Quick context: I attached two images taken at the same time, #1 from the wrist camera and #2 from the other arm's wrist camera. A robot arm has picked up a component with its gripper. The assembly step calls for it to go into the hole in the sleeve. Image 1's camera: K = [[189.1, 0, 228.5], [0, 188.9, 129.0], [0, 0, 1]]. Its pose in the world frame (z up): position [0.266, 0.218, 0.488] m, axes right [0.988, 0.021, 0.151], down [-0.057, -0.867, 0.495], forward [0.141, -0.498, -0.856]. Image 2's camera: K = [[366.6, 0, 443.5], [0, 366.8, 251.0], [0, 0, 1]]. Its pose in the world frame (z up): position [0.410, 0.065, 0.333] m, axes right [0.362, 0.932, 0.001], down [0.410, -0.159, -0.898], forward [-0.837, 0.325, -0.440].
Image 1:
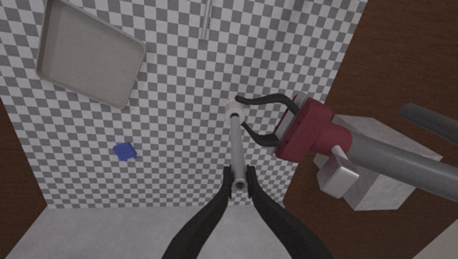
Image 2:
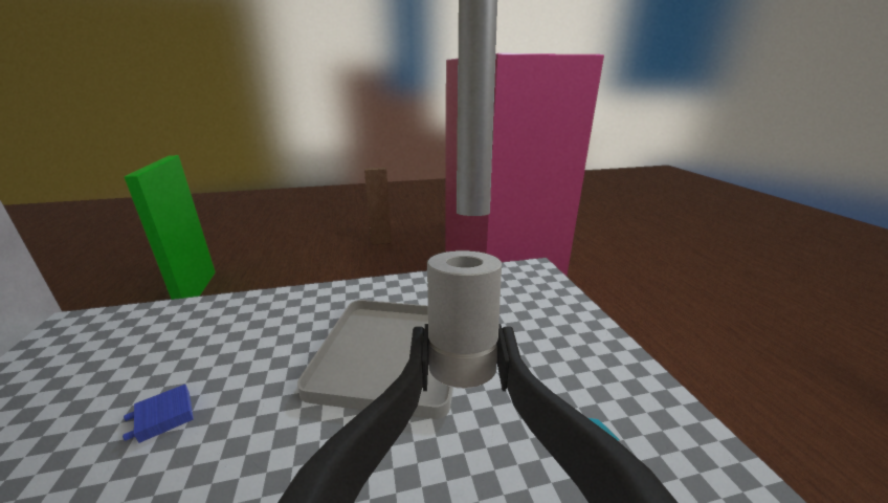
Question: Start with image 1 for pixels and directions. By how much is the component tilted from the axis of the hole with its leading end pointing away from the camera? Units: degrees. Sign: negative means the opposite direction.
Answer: 0
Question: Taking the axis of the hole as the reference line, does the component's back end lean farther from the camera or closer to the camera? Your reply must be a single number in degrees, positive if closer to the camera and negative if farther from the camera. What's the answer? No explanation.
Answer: 0
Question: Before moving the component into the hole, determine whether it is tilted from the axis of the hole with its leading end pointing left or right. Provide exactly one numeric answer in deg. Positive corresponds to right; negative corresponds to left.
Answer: 0
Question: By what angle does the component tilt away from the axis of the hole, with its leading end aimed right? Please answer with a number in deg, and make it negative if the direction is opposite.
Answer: 0
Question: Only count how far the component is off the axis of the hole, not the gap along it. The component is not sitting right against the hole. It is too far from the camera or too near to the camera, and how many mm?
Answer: Too near to the camera, by 3 mm.
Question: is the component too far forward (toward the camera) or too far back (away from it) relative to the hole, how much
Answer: too far forward, 3 mm
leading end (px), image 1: (235,120)
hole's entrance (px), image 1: (234,117)
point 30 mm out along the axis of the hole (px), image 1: (235,127)
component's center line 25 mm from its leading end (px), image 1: (235,129)
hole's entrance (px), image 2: (464,261)
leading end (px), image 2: (473,212)
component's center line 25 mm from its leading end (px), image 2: (474,134)
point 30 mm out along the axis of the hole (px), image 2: (465,172)
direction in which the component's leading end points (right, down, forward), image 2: [0.00, 0.96, 0.29]
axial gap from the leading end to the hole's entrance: 17 mm
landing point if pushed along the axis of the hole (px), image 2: (472,260)
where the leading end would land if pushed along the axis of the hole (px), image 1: (234,115)
